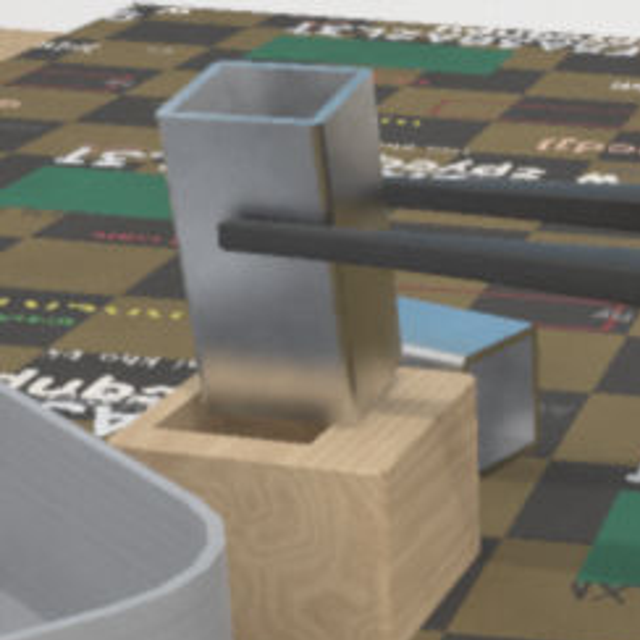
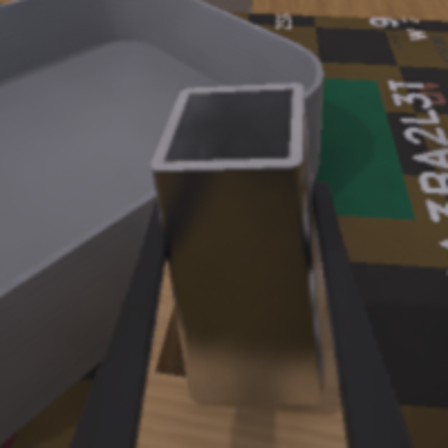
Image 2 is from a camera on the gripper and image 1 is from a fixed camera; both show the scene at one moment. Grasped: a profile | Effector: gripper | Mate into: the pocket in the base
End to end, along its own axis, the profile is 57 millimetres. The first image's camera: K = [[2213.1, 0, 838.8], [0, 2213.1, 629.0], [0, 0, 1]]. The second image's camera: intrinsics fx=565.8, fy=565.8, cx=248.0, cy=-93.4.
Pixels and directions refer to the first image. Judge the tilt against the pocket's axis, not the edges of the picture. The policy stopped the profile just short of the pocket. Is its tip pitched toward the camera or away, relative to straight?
Its tip is pitched away from the camera.
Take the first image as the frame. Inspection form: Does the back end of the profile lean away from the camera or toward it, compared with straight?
The back end leans 6° toward the camera.
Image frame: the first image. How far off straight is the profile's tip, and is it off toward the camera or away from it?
6°, away from the camera
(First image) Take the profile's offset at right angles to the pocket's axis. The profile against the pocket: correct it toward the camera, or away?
toward the camera
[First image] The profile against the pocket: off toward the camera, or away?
away
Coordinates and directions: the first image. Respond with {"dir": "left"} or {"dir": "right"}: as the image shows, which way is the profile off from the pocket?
{"dir": "right"}
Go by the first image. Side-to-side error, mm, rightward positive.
8 mm
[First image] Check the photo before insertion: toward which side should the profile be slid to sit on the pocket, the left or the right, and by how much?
The left, 8 mm
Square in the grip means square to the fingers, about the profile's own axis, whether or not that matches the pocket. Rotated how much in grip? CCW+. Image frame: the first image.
-6°
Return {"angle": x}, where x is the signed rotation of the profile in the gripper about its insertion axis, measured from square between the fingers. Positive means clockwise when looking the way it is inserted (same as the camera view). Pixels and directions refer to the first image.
{"angle": 6}
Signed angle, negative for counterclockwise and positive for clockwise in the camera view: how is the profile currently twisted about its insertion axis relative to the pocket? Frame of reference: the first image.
-2°
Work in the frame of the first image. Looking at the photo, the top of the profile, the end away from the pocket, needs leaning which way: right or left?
right
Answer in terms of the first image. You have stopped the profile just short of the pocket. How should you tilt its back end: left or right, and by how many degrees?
Right, 4°
